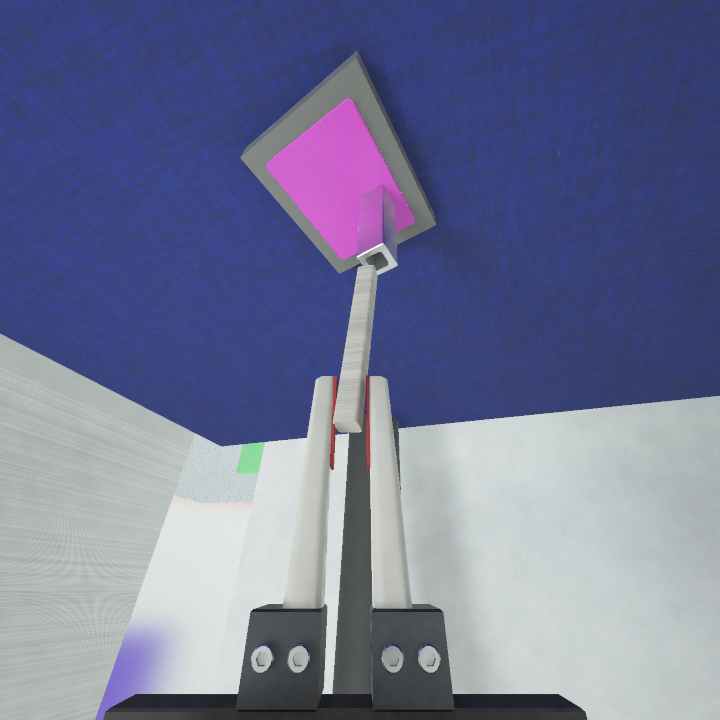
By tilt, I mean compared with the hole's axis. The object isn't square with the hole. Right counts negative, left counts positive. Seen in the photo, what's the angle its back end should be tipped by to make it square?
-3°
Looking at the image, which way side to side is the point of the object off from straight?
Right
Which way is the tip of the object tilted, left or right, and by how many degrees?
Right, 3 degrees
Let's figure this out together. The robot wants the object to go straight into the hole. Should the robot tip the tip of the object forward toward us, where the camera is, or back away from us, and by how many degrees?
Forward toward us, 2 degrees.
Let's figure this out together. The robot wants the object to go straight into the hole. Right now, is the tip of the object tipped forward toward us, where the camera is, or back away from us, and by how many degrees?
Back away from us, 2 degrees.
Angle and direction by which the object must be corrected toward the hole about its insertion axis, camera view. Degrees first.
19° counterclockwise
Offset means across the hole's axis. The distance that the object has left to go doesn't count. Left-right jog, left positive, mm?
-5 mm
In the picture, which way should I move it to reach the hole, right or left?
right
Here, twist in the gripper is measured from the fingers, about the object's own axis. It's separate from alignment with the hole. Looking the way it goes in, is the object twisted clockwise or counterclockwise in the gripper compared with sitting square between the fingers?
It's twisted counterclockwise in the gripper.
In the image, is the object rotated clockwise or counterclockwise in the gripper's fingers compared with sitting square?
counterclockwise
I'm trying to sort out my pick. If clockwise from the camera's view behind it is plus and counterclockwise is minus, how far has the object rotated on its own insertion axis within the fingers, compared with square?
-14°
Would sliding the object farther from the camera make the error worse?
Yes
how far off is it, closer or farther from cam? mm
farther, 2 mm
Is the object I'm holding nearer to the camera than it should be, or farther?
It's farther than it should be.
